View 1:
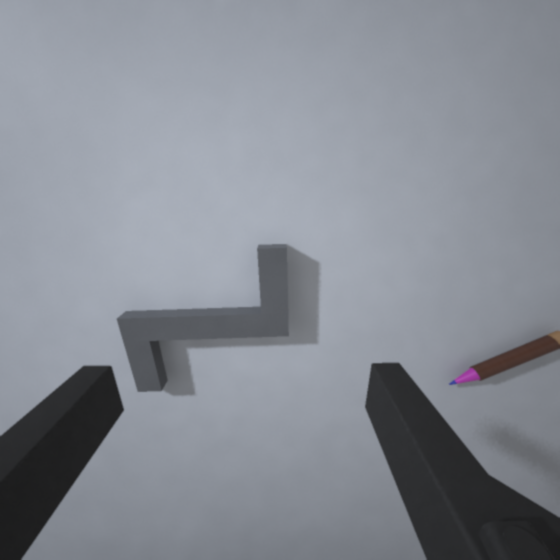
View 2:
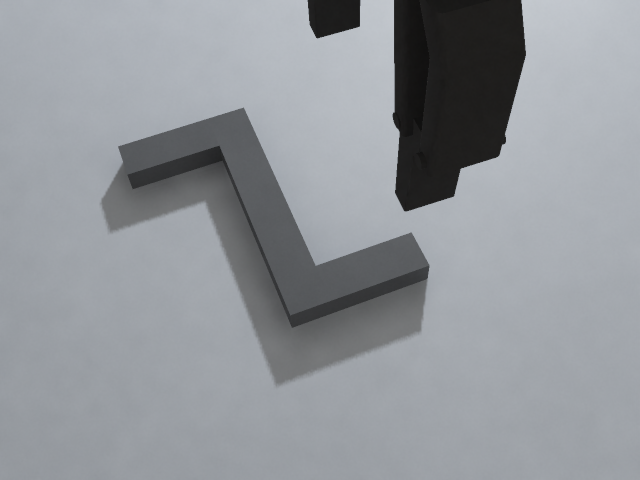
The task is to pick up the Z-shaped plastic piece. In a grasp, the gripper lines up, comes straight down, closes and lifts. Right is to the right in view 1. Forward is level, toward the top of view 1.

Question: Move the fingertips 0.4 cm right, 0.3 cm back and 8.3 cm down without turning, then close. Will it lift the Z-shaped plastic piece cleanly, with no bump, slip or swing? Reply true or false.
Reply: false

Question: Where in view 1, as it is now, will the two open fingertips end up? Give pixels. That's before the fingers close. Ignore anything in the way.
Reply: (208, 289) and (327, 288)
